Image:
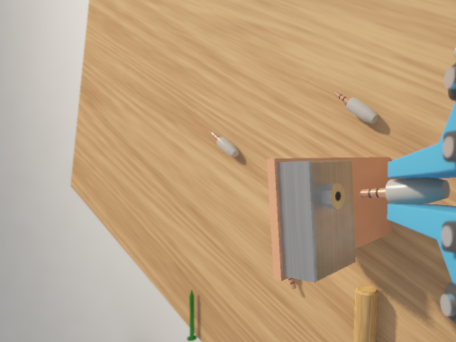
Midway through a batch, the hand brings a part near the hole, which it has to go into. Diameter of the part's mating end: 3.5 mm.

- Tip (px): (361, 194)
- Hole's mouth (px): (338, 196)
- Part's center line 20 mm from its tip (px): (406, 191)
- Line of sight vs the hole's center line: 55°
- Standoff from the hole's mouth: 6 mm
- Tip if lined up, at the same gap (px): (351, 196)
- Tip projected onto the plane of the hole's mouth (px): (348, 193)
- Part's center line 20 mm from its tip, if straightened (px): (409, 195)

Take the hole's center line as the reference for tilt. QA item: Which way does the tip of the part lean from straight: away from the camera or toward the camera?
The tip leans 7° away from the camera.

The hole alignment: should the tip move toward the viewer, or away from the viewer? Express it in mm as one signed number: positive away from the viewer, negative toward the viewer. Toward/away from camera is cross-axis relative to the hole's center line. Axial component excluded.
-8

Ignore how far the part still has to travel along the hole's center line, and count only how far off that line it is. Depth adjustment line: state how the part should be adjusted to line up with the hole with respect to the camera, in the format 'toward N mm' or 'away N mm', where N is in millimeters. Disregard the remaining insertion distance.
toward 8 mm

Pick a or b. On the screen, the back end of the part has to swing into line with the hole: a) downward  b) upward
a

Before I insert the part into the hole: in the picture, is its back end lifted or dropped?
Lifted

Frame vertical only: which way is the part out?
Toward the top

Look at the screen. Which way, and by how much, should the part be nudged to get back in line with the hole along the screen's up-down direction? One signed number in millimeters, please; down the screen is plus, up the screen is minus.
+1 mm
